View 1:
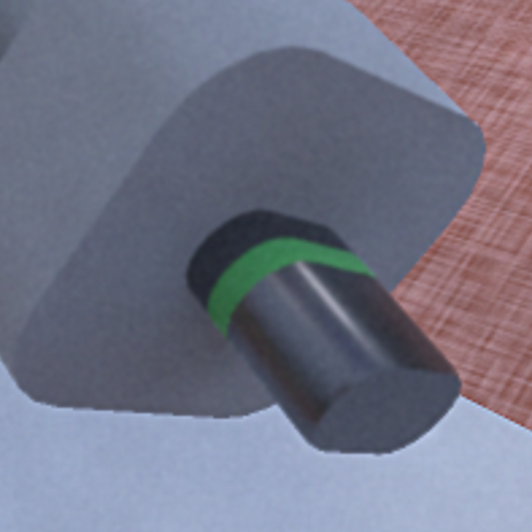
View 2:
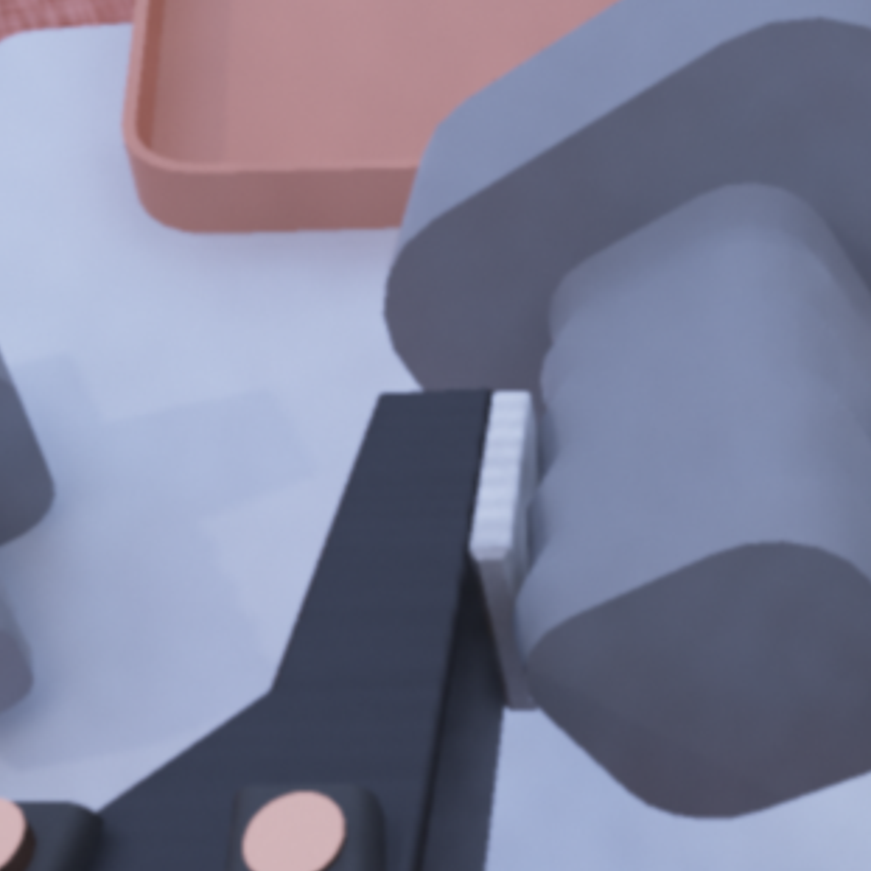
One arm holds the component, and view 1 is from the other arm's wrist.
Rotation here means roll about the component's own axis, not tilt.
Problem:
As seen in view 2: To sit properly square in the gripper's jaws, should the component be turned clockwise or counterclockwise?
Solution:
clockwise
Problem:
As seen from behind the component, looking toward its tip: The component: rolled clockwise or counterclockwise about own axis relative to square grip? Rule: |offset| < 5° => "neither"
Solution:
counterclockwise
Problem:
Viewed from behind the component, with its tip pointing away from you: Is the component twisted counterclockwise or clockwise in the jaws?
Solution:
counterclockwise
